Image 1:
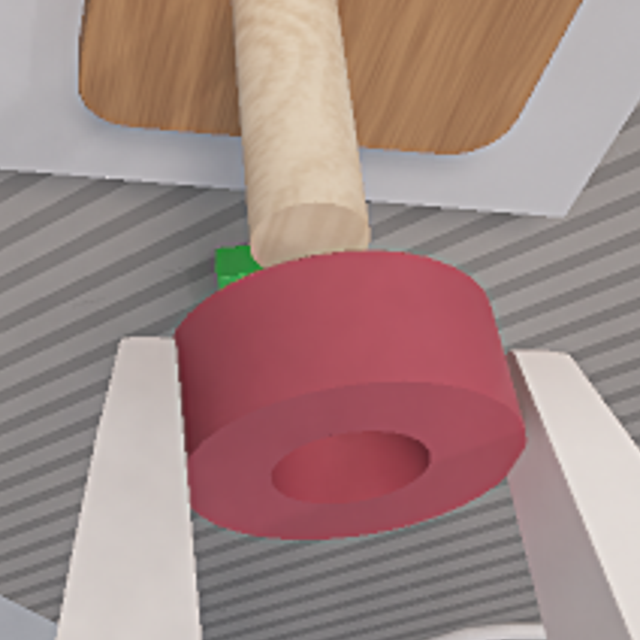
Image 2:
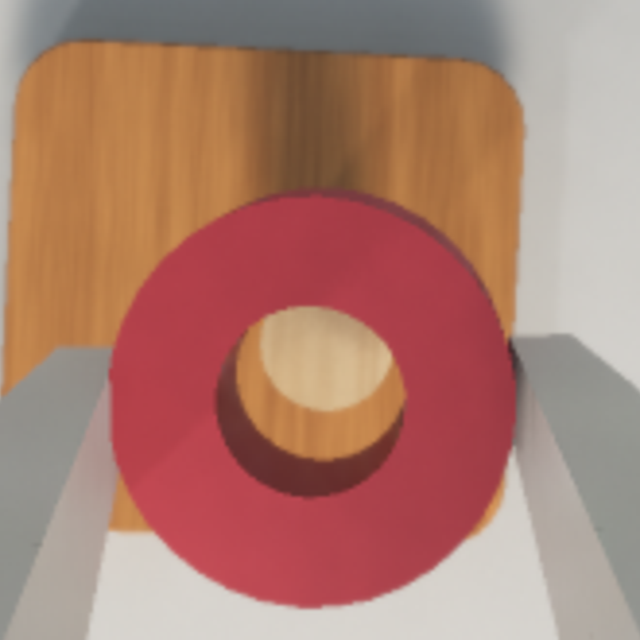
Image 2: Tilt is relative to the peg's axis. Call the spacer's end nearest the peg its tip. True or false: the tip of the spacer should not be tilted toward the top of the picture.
False

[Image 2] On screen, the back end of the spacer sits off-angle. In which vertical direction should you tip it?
Down

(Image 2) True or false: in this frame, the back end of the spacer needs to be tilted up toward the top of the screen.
False

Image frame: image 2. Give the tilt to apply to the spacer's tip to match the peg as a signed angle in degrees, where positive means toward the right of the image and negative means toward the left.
-4°

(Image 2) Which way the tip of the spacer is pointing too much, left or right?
It points too much to the right.

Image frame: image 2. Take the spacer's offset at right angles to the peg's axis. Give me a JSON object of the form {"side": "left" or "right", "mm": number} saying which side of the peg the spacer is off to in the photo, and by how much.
{"side": "left", "mm": 0.6}
